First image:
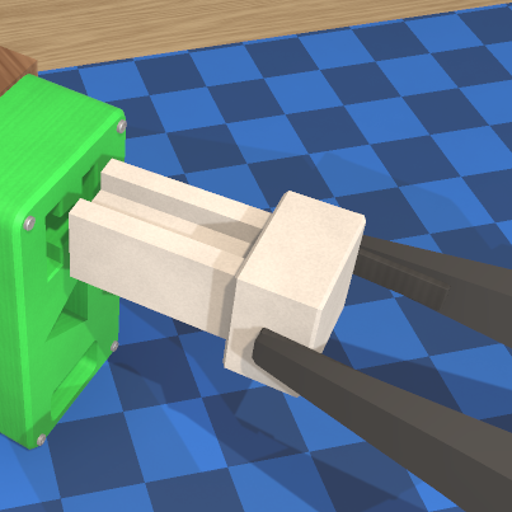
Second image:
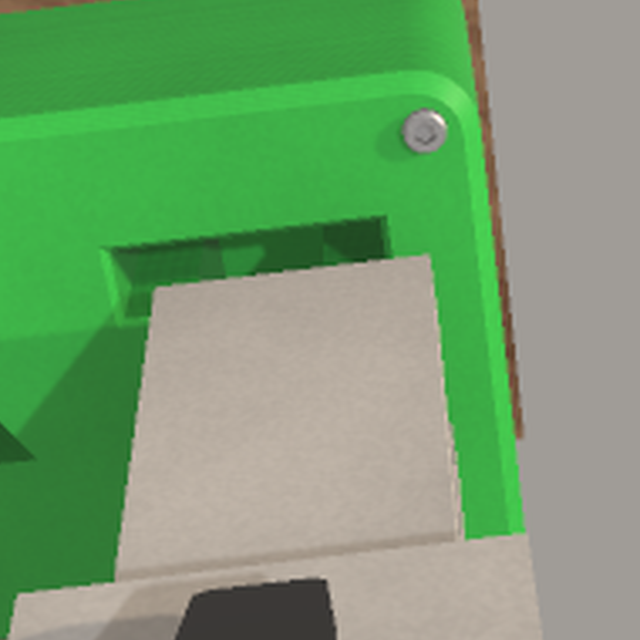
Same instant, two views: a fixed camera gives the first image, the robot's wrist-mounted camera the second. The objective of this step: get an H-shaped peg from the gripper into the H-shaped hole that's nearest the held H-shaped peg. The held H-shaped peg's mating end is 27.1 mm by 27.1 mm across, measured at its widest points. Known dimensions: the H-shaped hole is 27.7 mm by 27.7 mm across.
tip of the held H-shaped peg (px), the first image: [90, 217]
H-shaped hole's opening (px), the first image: [72, 222]
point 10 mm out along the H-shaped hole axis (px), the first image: [100, 234]
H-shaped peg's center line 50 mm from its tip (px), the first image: [245, 275]
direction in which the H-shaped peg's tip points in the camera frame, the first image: [-0.86, -0.32, 0.40]
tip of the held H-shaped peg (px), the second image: [312, 386]
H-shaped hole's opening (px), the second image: [265, 358]
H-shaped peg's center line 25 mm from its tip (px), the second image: [311, 535]
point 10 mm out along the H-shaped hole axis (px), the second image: [261, 405]
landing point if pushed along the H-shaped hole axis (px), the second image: [314, 357]
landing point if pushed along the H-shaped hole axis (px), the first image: [73, 209]
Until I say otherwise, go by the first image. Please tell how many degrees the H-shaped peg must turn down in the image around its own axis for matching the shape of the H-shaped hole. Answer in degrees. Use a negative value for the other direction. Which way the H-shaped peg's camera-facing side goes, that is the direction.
0
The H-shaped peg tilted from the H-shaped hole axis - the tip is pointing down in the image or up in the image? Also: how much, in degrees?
down, 3 degrees
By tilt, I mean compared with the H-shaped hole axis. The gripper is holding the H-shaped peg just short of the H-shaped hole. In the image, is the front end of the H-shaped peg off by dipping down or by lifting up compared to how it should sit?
down
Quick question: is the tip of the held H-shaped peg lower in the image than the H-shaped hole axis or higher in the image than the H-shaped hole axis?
higher
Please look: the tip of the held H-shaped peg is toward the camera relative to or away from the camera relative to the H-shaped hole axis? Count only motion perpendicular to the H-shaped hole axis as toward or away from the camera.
toward
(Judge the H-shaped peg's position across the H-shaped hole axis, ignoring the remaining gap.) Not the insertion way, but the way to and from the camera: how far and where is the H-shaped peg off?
4 mm too close to the camera
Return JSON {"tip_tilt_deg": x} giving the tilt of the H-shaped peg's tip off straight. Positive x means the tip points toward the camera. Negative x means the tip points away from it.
{"tip_tilt_deg": 2}
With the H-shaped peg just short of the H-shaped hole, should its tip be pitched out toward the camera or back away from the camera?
Back away from the camera
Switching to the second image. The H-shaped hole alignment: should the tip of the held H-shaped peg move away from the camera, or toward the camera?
away
